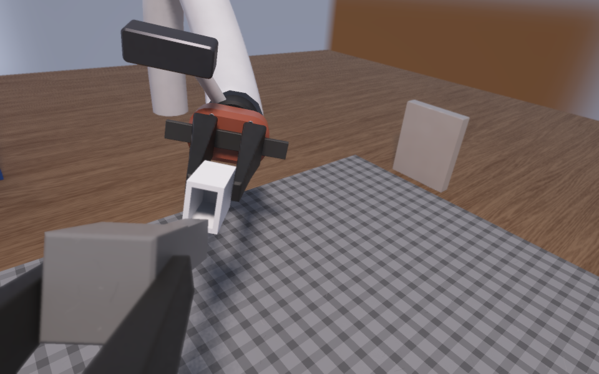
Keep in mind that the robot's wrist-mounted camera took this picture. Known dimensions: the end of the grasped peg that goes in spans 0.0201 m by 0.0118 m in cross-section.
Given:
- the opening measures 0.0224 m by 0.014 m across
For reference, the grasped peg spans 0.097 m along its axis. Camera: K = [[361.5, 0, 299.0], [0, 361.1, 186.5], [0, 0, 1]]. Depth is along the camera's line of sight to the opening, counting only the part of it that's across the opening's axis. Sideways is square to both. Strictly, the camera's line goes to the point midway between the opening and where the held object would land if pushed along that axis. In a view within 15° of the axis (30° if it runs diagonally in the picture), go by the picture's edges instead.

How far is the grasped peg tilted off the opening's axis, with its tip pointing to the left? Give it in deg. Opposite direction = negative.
-10
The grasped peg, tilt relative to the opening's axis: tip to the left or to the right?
right
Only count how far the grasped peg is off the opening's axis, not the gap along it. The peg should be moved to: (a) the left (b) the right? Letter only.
a
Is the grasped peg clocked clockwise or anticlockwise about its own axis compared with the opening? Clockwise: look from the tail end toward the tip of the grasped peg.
anticlockwise
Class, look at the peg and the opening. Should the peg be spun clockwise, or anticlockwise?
clockwise
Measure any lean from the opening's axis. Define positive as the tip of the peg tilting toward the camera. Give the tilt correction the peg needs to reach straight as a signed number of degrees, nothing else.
19
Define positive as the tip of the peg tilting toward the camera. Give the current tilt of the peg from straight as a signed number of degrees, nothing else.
-19
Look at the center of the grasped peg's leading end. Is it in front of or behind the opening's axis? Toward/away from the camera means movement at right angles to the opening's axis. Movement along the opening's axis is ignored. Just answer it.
behind
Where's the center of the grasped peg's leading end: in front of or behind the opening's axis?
behind
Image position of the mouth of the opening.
(202, 208)
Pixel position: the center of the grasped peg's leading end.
(196, 238)
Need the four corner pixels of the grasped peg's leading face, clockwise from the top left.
(187, 219), (207, 220), (205, 256), (185, 255)
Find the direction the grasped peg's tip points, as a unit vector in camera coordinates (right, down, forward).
[-0.02, 0.00, 1.00]
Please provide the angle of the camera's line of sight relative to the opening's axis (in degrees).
28
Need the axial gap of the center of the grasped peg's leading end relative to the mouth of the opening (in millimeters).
13.7
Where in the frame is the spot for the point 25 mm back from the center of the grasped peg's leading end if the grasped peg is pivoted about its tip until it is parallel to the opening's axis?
(181, 264)
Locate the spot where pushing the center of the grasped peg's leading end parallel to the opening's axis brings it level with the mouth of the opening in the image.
(203, 226)
